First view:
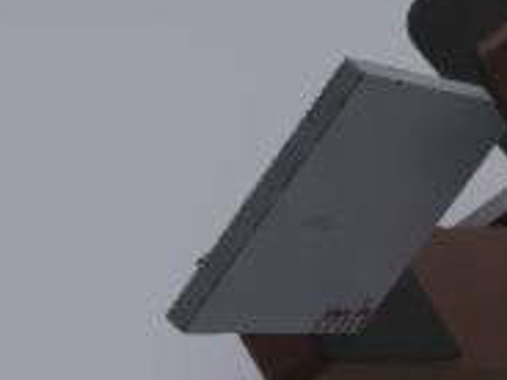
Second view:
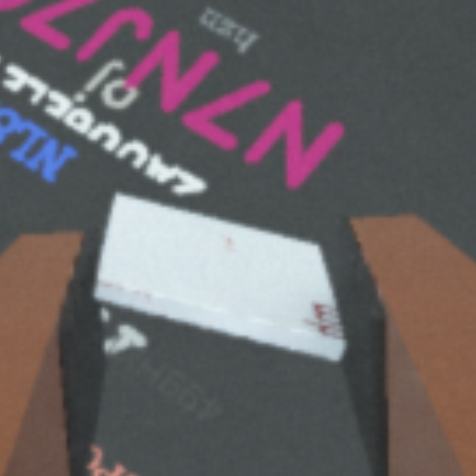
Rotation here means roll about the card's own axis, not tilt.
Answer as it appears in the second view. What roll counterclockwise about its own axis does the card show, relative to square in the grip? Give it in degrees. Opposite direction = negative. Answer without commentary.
-18
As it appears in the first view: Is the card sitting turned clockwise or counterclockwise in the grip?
Counterclockwise
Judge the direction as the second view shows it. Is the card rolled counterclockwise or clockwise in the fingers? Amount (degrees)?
18° clockwise
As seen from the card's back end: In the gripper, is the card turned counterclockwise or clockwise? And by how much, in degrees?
18° clockwise
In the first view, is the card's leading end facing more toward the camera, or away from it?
Toward
